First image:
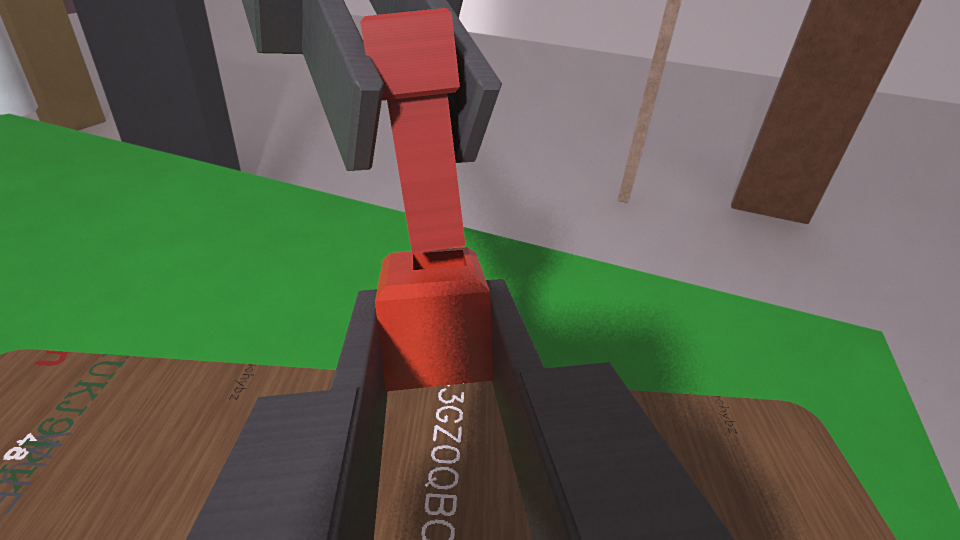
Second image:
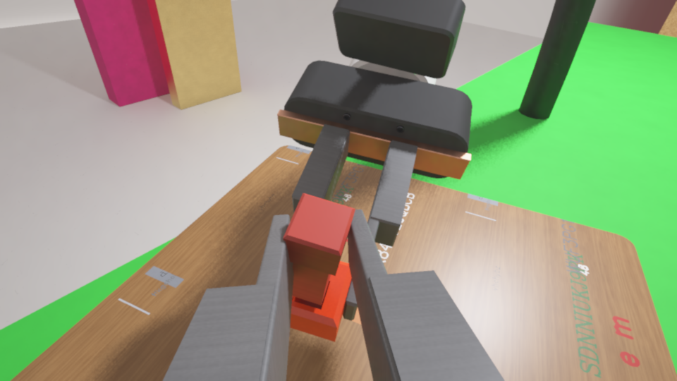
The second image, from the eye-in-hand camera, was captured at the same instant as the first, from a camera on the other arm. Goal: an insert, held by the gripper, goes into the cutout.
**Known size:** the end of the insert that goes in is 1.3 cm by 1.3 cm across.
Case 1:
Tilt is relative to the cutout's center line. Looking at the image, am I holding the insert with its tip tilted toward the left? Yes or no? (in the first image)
No
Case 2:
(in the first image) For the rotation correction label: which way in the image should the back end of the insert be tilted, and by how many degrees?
Right, 4°
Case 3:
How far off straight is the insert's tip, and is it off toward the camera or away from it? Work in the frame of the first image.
2°, away from the camera
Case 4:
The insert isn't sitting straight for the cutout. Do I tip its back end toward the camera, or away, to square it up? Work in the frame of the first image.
Away
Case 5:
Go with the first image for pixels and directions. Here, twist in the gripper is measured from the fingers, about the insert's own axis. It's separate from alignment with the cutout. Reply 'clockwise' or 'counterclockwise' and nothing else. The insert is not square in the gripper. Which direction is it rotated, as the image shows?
clockwise
